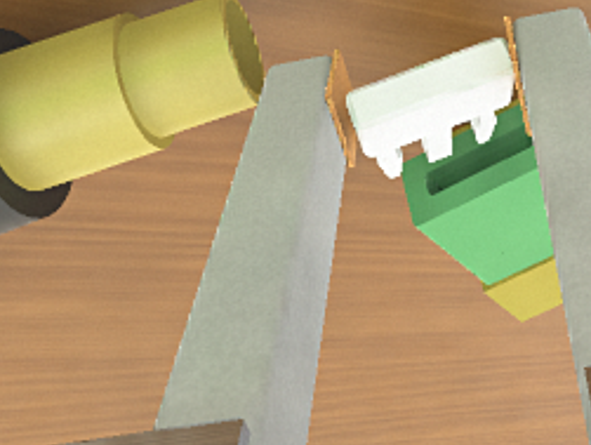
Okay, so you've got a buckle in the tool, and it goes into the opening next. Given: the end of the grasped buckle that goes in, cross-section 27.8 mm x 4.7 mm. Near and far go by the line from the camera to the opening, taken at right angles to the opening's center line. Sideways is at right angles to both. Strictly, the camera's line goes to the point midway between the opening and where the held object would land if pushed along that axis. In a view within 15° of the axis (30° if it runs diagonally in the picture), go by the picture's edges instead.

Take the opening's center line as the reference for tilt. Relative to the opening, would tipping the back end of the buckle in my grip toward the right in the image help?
No
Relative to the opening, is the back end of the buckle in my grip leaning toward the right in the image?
Yes
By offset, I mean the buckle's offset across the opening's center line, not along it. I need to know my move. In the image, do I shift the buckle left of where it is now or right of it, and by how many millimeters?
Right of it, 6 mm
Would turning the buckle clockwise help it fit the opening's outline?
Yes.
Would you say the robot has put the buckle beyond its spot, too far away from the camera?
Yes
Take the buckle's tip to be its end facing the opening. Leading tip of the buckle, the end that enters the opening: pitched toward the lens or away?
Away
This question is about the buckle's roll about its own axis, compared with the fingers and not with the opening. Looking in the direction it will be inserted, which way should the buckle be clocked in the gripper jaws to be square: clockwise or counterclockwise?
Clockwise
